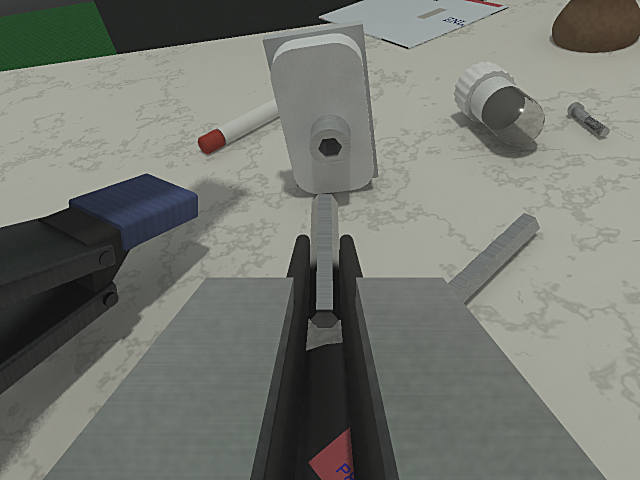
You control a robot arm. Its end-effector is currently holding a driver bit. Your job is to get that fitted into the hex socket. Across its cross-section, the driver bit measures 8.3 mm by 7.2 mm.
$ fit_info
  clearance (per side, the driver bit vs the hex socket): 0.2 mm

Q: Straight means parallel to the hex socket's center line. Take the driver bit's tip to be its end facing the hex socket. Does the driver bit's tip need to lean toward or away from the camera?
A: It needs to lean away from the camera.
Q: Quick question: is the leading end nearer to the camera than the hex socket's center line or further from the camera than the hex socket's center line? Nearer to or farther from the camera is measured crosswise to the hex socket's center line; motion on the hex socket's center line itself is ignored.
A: further
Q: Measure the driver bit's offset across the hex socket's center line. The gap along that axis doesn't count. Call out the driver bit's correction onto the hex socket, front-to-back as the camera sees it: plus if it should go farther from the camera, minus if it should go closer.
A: -2.5 mm
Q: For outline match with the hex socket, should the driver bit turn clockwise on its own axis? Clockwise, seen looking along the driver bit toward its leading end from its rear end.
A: no
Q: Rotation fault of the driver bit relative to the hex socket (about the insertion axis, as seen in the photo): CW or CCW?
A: CW
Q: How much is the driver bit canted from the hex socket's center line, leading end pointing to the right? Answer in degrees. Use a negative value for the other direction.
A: -1
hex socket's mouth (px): (330, 147)
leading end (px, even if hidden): (324, 202)
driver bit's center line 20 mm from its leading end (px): (324, 246)
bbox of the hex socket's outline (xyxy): [318, 137, 341, 157]
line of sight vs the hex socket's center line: 31°
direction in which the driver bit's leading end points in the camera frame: [0.00, -0.69, 0.72]
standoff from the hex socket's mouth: 29.2 mm
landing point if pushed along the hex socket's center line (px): (326, 153)
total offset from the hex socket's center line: 2.8 mm
